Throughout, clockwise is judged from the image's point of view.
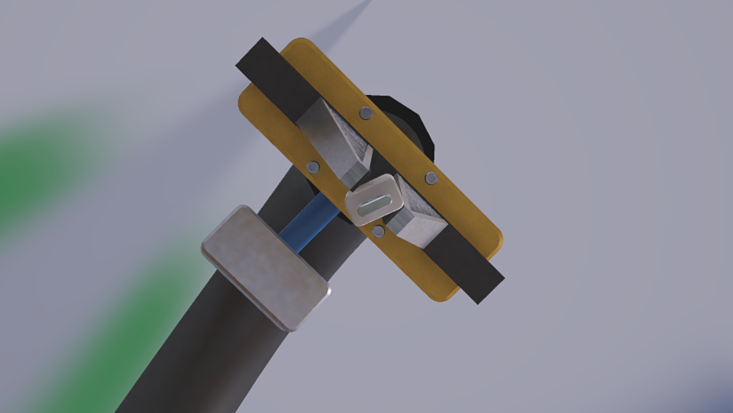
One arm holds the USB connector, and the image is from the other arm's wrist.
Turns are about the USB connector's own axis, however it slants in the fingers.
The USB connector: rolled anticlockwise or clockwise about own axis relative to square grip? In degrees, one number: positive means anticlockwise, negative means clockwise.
-20.9
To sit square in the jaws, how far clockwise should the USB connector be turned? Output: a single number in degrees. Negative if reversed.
-20.9
